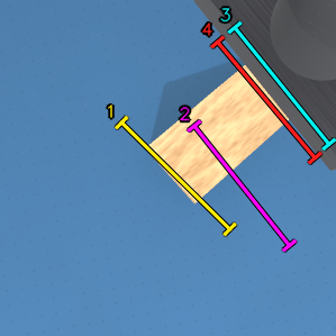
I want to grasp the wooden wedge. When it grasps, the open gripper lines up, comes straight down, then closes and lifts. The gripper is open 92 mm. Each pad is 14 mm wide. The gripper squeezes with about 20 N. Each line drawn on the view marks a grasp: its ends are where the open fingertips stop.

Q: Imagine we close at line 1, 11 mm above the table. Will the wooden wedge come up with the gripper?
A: Yes.
